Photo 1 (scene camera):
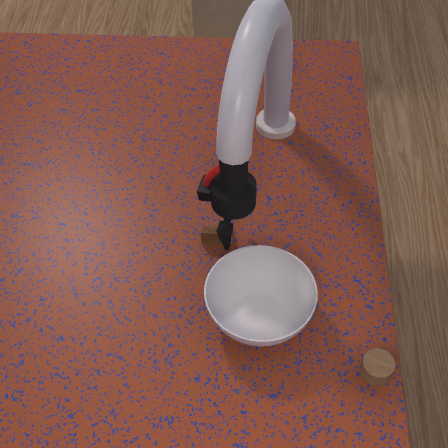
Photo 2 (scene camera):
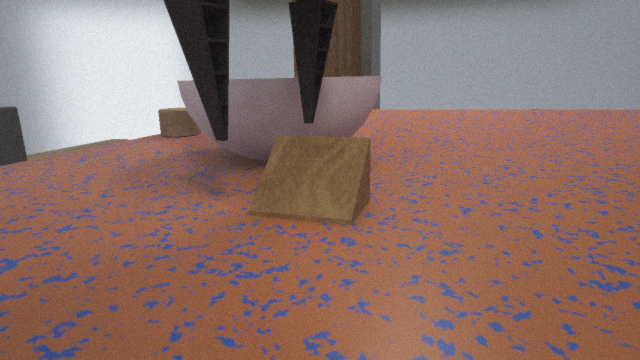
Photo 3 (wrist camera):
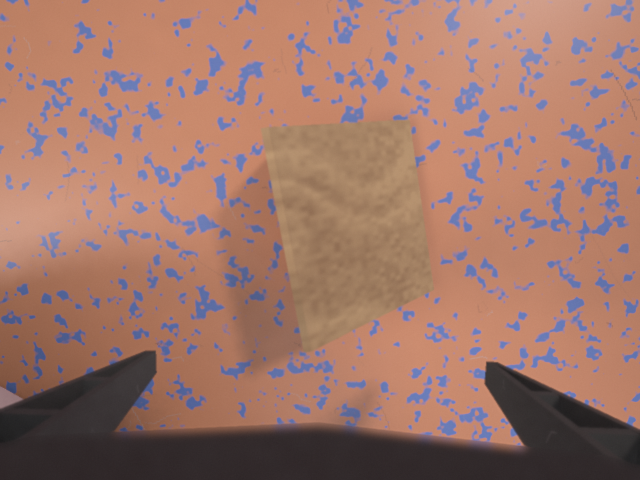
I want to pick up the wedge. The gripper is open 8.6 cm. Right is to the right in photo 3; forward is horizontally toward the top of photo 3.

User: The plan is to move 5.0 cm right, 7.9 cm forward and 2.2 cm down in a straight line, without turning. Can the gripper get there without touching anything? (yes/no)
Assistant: no
